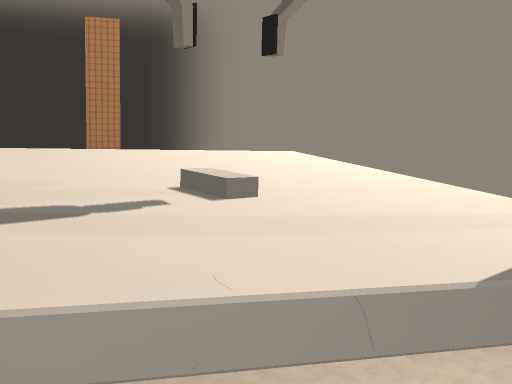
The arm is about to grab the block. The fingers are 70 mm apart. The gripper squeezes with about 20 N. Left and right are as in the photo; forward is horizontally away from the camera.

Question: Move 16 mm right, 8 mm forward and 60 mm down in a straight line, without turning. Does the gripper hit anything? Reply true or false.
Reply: false
